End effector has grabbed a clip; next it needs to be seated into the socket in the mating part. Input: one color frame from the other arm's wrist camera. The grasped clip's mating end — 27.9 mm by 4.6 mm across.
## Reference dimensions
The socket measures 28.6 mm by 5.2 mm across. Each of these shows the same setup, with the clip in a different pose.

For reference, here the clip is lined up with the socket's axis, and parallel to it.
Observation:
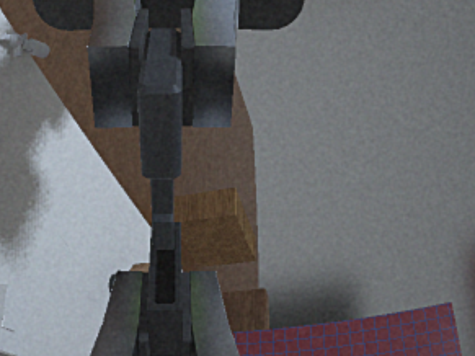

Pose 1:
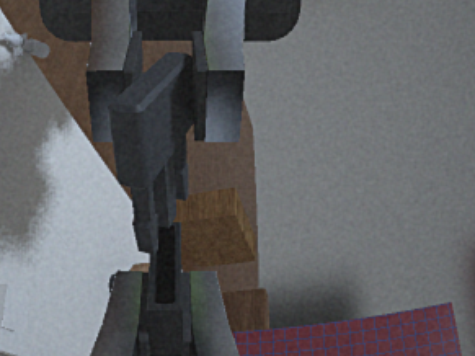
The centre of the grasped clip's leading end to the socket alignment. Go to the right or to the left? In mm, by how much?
0 mm
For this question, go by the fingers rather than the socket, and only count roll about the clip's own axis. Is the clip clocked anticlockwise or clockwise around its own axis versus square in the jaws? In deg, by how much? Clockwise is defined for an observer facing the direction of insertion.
Clockwise, 21°
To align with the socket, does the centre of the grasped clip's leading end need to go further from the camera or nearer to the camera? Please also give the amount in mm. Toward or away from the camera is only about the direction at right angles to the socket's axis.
Nearer, 5 mm
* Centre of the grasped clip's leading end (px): (164, 221)

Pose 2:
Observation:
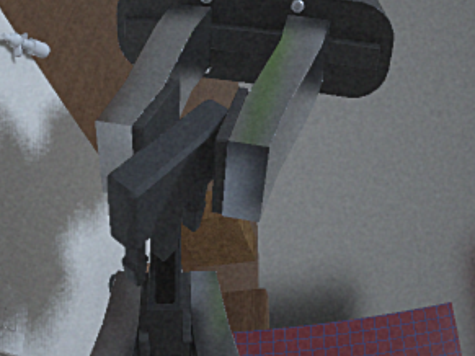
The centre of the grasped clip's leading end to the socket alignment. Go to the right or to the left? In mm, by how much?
0 mm
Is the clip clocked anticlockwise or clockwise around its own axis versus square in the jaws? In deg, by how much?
Clockwise, 23°
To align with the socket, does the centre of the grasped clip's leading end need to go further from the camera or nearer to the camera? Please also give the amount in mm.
0 mm
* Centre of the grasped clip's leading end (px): (164, 250)

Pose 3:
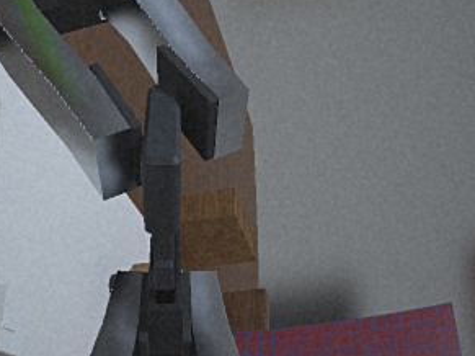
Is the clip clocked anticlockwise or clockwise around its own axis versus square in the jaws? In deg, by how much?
Clockwise, 27°
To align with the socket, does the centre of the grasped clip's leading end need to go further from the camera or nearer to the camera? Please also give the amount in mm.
0 mm
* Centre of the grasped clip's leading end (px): (165, 252)

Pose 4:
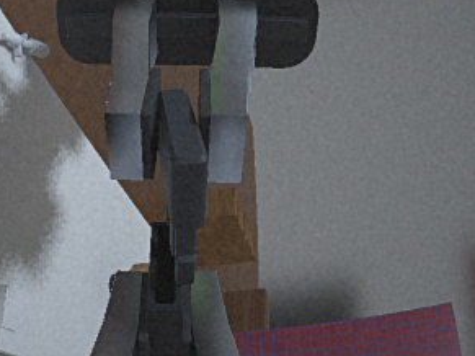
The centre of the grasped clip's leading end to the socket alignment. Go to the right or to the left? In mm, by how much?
Left, 4 mm
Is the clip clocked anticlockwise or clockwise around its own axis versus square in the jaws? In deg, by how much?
Anticlockwise, 10°
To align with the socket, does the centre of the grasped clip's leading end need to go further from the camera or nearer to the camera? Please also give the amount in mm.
Nearer, 4 mm
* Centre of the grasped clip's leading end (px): (179, 249)
